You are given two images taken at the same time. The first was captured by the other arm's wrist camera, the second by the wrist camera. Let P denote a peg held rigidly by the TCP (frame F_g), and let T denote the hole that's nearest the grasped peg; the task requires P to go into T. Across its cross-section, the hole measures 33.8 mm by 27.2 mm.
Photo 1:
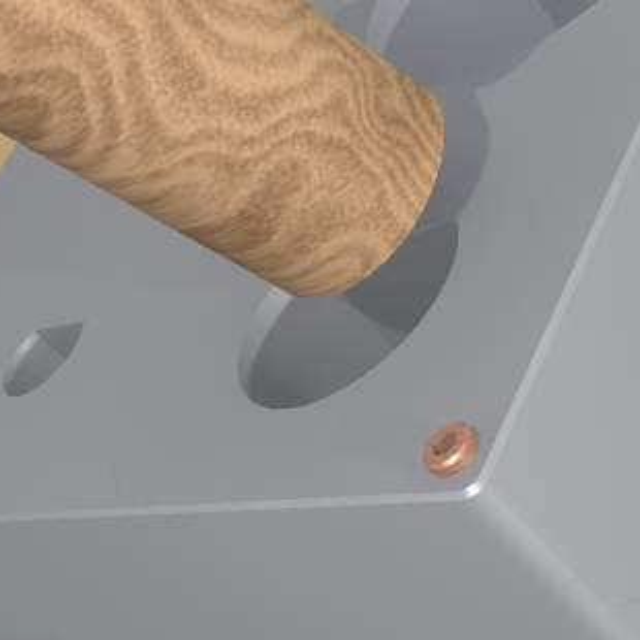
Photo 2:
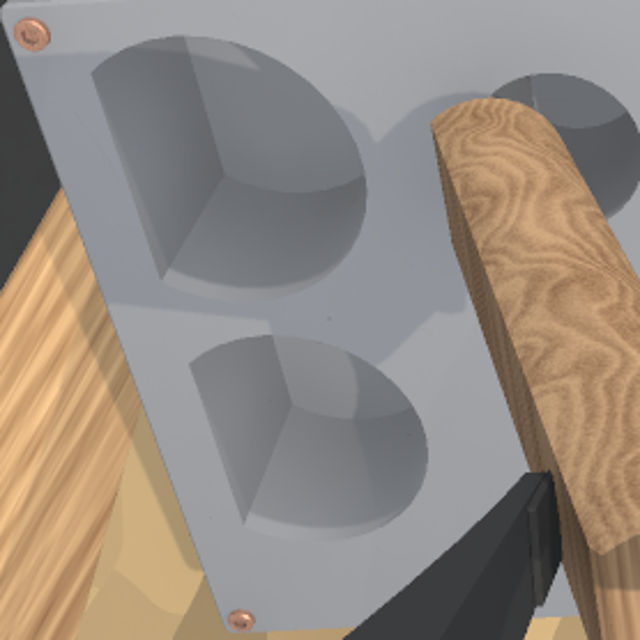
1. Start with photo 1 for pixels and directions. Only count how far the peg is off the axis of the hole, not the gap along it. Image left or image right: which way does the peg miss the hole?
Image right

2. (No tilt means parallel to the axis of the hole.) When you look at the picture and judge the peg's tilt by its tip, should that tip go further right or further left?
The tip should go further left.

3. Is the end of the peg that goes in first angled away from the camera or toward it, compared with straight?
away

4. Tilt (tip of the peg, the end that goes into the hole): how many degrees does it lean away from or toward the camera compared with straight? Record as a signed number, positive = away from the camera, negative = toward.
12°

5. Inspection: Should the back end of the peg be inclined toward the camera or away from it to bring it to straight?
The back end should be inclined 12° away from the camera.

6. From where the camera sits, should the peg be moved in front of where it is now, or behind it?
in front

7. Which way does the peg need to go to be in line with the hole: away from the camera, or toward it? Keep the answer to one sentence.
It needs to go toward the camera.
